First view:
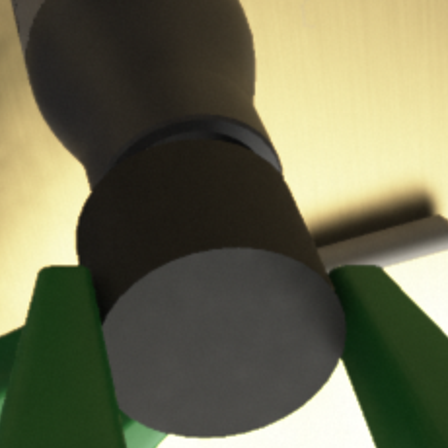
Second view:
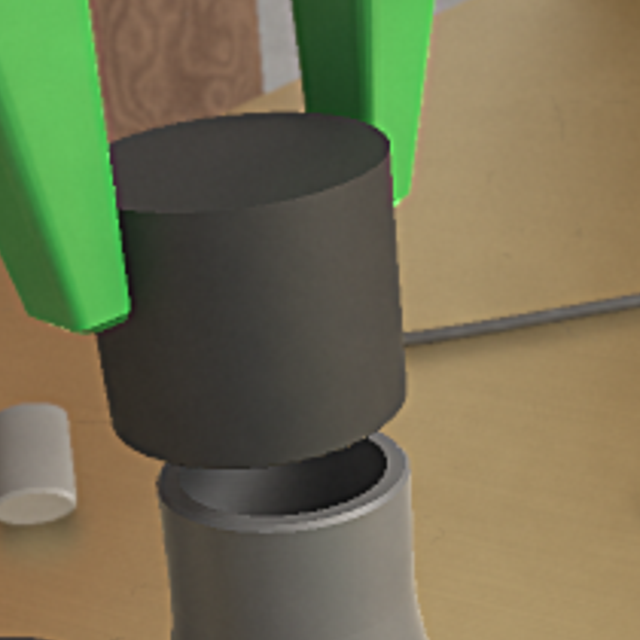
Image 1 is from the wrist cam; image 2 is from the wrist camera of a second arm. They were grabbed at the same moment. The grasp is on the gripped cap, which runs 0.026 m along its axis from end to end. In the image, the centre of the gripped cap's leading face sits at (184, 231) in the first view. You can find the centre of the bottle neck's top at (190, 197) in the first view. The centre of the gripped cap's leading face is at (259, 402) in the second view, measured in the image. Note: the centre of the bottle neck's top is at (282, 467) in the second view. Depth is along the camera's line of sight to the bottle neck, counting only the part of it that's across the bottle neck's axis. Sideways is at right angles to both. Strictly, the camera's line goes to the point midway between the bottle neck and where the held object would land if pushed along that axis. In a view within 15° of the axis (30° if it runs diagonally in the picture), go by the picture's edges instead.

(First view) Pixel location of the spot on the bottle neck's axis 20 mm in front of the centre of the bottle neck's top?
(221, 280)

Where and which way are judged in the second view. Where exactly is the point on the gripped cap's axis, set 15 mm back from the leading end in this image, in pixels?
(242, 264)

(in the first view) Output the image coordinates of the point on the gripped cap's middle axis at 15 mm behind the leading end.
(204, 296)

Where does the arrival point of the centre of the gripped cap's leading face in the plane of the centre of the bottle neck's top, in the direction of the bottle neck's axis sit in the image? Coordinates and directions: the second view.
(266, 476)

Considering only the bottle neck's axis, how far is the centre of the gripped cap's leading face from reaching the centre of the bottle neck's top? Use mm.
9 mm

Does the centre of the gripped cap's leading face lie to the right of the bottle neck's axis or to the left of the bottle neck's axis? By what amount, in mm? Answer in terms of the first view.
Left, 2 mm

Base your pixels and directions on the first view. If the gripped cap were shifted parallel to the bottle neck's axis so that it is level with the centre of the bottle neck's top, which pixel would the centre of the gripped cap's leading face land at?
(172, 198)

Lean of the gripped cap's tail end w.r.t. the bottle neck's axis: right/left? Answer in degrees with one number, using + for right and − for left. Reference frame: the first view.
-1

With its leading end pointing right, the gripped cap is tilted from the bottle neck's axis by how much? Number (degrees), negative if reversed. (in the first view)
1

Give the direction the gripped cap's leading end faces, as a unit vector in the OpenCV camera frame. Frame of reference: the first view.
[0.00, -0.55, 0.83]

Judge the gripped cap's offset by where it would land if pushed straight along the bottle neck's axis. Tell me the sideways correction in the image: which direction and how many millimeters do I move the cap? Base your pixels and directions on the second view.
Right, 2 mm

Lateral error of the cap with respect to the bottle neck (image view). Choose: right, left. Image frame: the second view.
Left
